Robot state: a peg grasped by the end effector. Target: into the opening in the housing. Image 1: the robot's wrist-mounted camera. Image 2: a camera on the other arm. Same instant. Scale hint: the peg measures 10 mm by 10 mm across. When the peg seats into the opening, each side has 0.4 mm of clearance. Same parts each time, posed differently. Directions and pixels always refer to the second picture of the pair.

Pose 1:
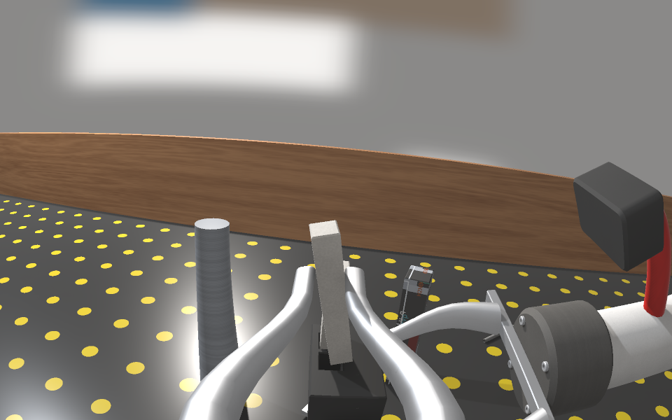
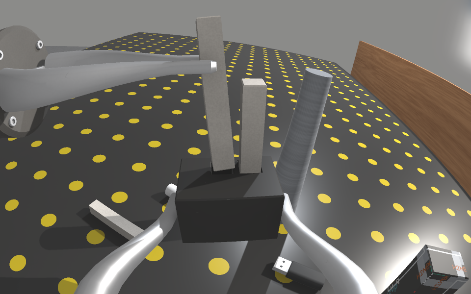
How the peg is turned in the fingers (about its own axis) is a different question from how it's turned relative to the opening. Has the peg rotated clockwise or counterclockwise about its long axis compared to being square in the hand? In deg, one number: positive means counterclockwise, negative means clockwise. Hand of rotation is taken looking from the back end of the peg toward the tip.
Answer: 9
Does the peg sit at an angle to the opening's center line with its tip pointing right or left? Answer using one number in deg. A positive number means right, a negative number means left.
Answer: 5
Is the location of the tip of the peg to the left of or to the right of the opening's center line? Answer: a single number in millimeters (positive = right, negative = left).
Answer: 0.6
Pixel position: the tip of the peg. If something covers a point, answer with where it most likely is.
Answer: x=223, y=166
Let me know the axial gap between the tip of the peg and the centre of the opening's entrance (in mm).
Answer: 3.4 mm

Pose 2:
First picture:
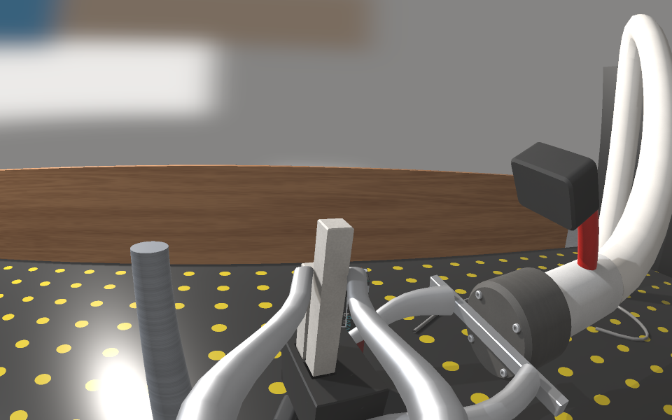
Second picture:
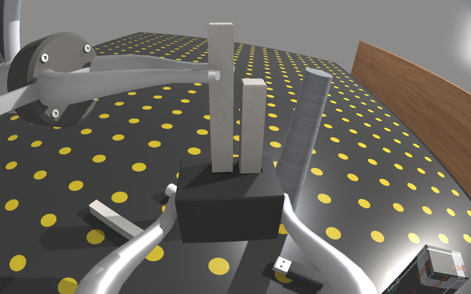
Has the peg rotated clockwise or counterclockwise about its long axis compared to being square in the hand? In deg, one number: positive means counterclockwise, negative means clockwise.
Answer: 23
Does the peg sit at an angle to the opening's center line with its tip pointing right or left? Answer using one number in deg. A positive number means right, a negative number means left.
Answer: 0
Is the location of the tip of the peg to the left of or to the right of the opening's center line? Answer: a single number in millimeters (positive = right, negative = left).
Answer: 0.1
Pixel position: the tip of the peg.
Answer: x=222, y=166
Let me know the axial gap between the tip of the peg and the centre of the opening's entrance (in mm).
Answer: 0.2 mm
